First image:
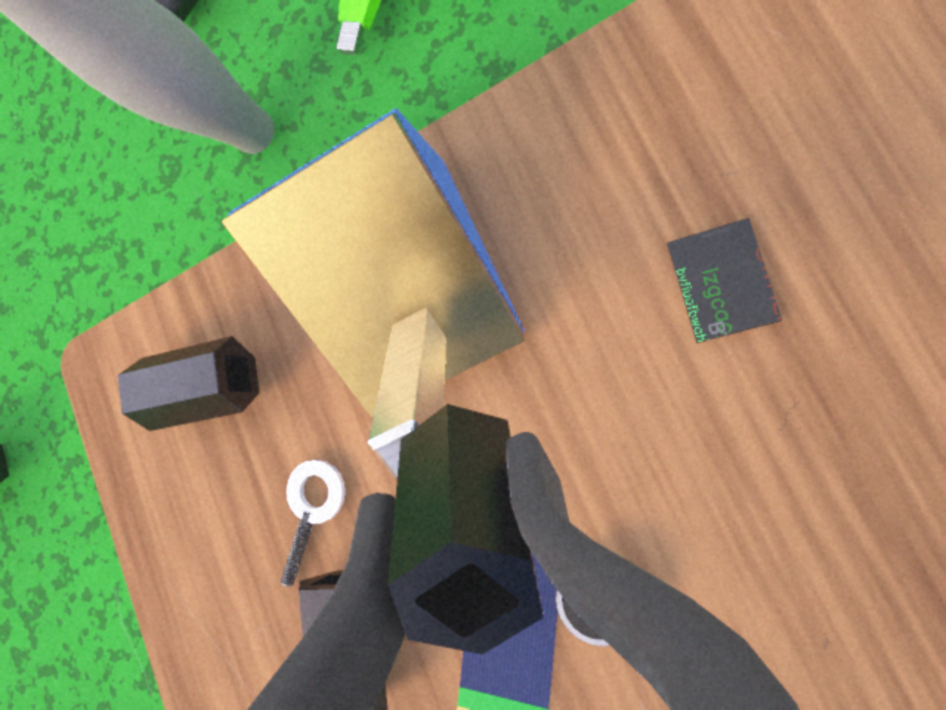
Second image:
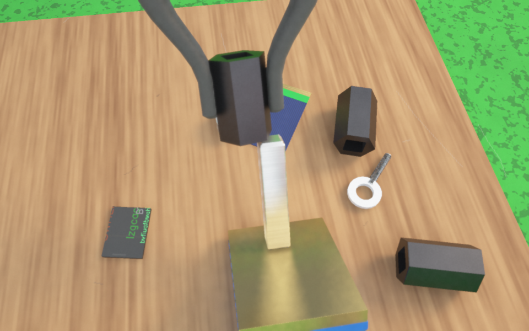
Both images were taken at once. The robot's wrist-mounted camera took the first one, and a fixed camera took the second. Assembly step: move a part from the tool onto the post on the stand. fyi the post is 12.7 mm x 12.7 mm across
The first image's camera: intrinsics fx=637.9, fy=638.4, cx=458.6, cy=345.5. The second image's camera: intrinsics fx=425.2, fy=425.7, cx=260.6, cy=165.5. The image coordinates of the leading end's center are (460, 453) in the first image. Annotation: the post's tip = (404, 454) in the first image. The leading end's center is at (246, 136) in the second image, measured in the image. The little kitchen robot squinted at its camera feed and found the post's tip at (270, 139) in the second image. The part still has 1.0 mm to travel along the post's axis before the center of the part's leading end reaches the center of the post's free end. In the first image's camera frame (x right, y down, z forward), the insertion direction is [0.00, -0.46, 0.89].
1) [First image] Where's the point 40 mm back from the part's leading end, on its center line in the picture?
(467, 600)
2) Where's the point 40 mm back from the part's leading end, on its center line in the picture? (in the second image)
(236, 56)
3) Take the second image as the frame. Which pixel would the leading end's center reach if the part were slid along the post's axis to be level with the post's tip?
(246, 137)
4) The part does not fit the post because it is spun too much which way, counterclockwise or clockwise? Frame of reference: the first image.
counterclockwise
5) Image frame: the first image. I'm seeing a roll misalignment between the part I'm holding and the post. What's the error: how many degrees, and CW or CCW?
12° CCW
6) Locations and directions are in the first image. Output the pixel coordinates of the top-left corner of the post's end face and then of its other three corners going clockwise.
(372, 447), (412, 428), (436, 461), (397, 480)
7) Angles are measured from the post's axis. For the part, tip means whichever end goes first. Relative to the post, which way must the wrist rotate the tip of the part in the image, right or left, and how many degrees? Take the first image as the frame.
Right, 2 degrees
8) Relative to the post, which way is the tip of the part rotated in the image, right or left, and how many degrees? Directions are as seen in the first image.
Left, 2 degrees
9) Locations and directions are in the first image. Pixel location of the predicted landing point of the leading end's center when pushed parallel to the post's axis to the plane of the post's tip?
(460, 451)
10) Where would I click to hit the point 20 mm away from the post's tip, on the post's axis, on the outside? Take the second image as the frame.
(267, 100)
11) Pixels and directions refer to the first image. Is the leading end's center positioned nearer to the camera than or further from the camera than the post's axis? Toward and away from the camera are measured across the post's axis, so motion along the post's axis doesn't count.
Nearer
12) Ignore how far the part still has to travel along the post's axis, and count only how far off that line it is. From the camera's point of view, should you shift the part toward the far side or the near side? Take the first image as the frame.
The far side
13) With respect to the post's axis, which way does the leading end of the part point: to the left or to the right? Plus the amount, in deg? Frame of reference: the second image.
Right, 1°
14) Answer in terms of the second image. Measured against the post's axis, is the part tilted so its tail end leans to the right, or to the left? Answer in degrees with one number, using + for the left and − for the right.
1
